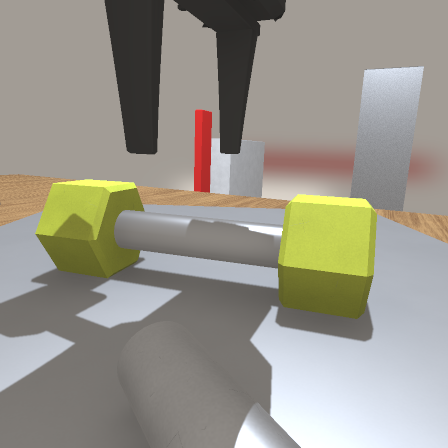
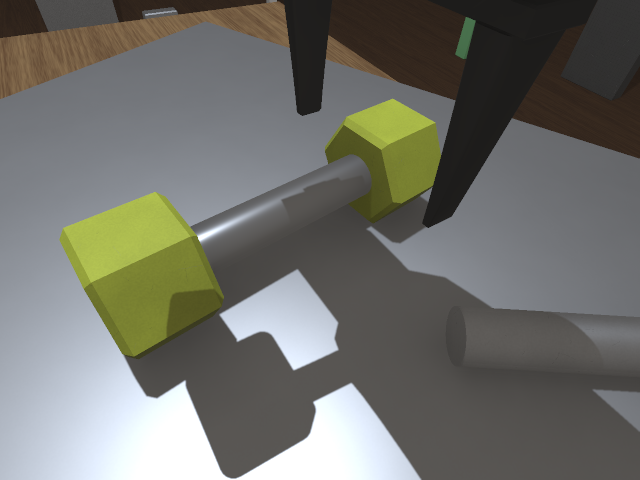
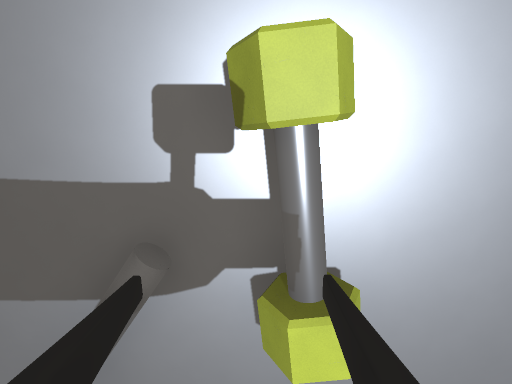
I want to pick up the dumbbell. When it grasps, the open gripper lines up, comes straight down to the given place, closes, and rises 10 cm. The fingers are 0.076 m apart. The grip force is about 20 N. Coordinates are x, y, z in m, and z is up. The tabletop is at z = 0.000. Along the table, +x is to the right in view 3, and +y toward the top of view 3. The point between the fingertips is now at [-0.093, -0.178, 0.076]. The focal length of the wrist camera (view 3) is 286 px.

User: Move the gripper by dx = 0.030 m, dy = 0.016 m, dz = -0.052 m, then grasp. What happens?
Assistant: It's held firmly, and lifts cleanly.

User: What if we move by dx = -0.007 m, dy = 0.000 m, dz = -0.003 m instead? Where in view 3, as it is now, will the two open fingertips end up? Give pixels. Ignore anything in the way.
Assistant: [127, 282] and [304, 281]

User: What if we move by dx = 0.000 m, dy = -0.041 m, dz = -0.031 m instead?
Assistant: [170, 321] and [306, 320]

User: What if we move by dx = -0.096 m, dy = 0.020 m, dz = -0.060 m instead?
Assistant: [18, 201] and [143, 200]

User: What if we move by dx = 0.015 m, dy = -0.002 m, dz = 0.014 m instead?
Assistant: [169, 311] and [372, 310]

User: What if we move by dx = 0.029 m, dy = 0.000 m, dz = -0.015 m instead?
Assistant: [215, 268] and [376, 268]

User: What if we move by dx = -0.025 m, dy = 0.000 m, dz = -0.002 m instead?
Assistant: [85, 283] and [263, 283]
